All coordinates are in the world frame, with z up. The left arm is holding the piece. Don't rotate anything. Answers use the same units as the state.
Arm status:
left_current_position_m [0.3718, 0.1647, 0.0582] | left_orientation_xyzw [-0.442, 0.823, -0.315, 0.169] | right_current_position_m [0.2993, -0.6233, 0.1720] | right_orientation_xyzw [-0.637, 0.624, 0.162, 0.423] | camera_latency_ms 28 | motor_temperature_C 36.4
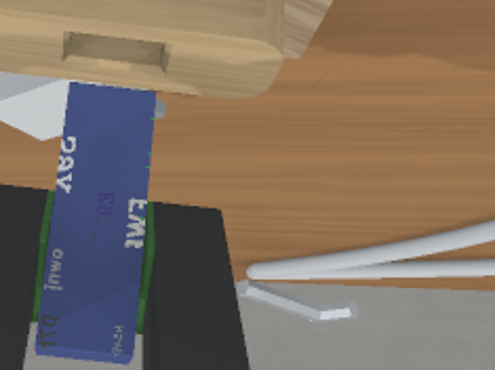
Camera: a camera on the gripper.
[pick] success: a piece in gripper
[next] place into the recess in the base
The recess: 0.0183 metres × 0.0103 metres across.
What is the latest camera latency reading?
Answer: 28 ms
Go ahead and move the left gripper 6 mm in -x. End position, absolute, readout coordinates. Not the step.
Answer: [0.3658, 0.1647, 0.0582]
